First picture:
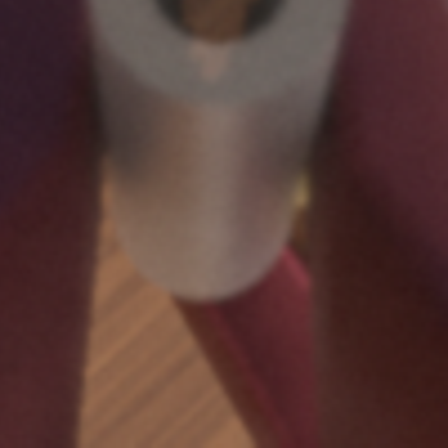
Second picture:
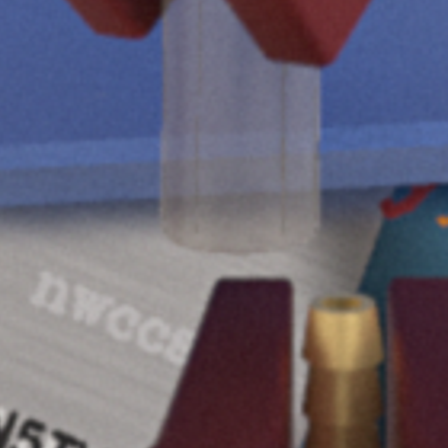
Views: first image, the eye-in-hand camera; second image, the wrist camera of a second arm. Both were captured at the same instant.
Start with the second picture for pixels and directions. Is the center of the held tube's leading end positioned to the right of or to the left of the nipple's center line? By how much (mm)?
left, 7 mm
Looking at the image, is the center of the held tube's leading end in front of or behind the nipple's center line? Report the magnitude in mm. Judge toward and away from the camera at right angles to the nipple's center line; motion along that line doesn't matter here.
behind, 3 mm
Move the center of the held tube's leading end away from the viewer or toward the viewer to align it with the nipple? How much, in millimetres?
toward, 3 mm
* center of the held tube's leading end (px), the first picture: (202, 201)
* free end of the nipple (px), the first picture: (314, 172)
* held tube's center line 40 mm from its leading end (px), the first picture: (215, 12)
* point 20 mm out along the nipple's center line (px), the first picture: (328, 90)
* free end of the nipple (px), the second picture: (341, 303)
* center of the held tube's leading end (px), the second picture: (239, 232)
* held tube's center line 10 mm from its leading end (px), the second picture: (241, 93)
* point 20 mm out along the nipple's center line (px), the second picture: (341, 19)
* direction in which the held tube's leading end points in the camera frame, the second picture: [-0.02, 1.00, 0.02]
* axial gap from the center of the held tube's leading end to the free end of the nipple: 4 mm
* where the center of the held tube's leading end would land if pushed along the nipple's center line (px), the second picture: (239, 293)
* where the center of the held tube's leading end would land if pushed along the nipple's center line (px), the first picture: (203, 216)
